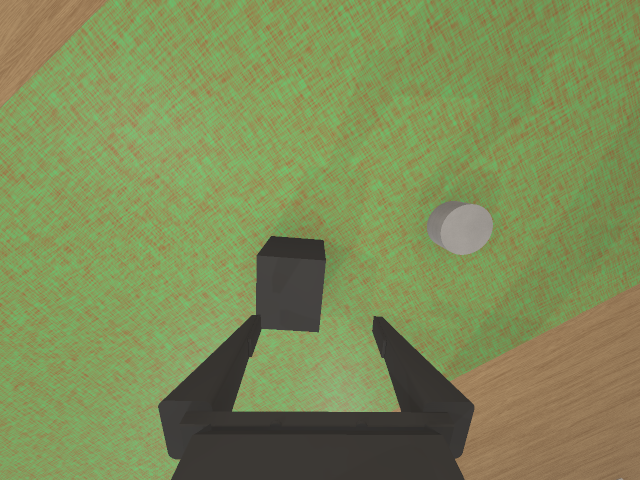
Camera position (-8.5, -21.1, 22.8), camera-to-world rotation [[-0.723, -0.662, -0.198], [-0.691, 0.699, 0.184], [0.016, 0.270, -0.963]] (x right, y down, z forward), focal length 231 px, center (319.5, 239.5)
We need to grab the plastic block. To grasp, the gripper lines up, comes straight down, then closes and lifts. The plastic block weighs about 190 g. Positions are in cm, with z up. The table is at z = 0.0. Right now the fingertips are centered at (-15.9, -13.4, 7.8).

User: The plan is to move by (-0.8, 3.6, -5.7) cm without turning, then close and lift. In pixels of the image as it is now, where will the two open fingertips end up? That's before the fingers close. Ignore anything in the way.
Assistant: (257, 314) and (339, 315)

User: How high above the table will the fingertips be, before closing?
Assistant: 2.1 cm

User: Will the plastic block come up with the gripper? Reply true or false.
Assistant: false
